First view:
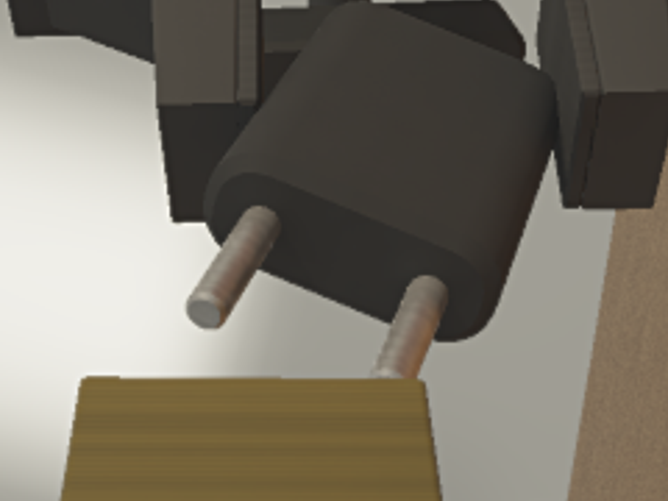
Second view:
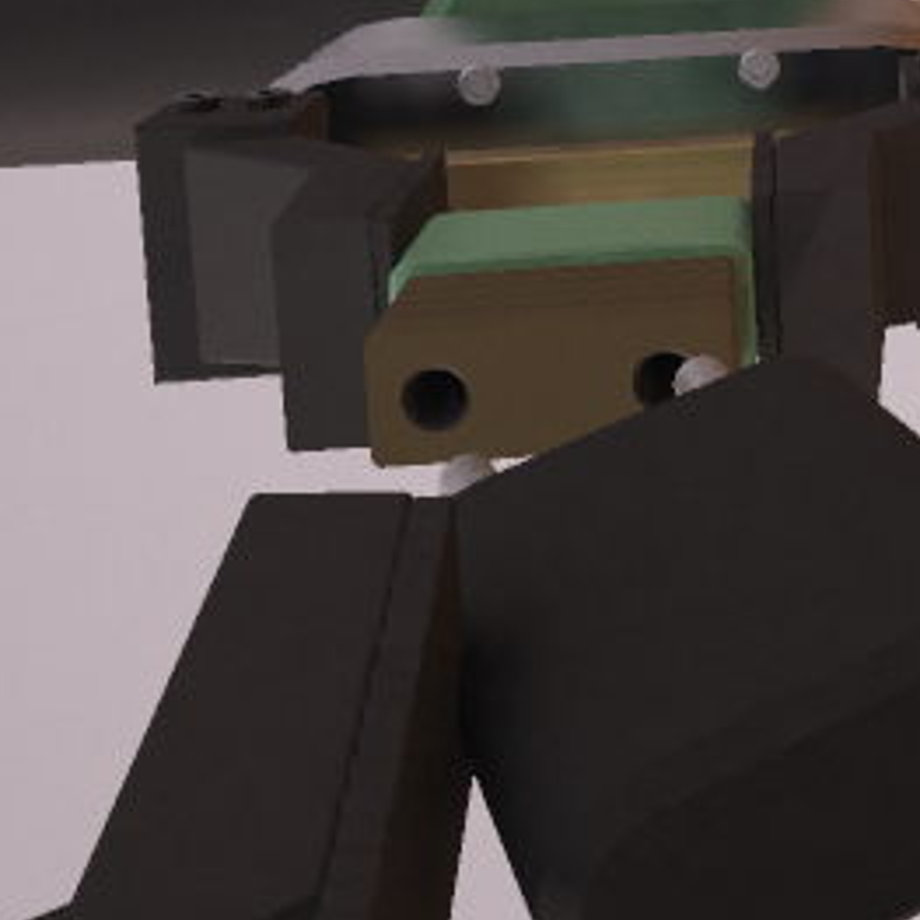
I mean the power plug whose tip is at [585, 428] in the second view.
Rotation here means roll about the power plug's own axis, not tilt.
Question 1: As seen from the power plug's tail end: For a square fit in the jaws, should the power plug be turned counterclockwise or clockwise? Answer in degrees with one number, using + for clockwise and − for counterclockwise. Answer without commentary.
17
